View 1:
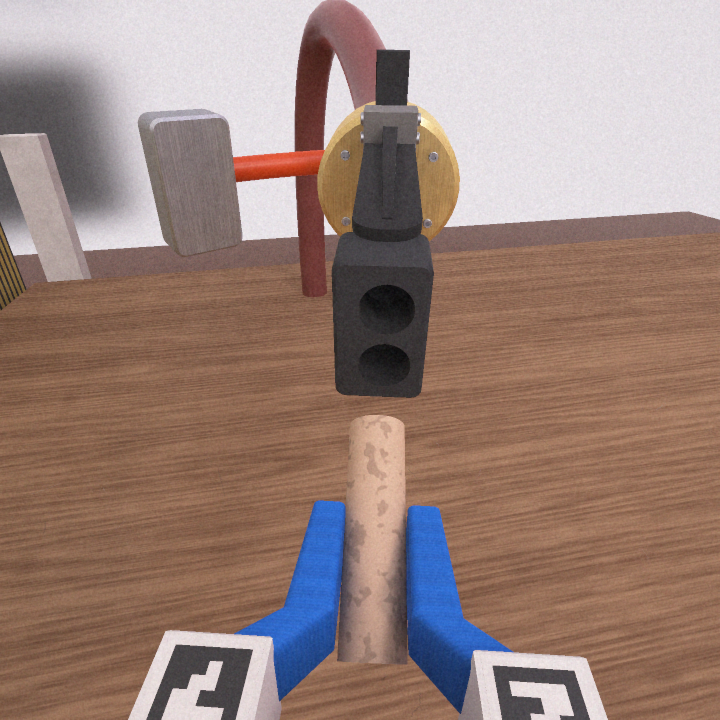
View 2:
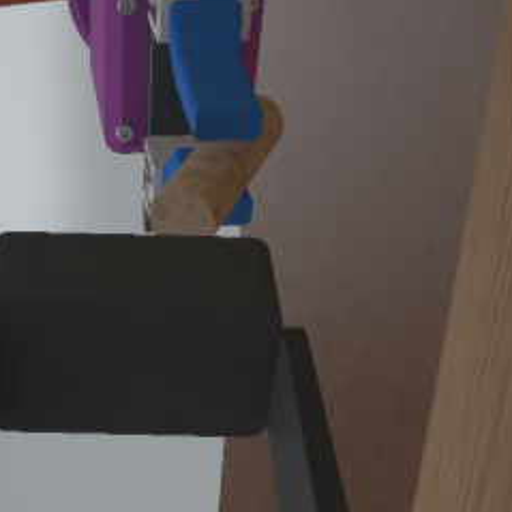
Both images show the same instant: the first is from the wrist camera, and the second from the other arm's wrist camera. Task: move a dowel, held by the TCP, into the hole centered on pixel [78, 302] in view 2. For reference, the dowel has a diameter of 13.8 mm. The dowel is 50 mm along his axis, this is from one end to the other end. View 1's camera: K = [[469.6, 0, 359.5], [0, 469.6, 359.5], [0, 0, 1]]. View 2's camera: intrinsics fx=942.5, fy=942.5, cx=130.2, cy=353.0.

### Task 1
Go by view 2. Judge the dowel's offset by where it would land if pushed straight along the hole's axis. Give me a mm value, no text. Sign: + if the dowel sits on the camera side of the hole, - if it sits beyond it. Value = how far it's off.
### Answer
1
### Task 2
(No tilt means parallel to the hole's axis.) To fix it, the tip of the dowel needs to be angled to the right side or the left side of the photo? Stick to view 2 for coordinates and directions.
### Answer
It needs to be angled to the right side.
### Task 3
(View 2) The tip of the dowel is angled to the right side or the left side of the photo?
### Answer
It is angled to the left side.
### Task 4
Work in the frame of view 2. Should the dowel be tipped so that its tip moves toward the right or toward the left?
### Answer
Its tip should move toward the right.
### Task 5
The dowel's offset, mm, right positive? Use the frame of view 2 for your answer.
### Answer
19 mm
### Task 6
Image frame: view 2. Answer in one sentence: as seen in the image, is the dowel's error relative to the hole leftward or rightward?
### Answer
Its error is rightward.
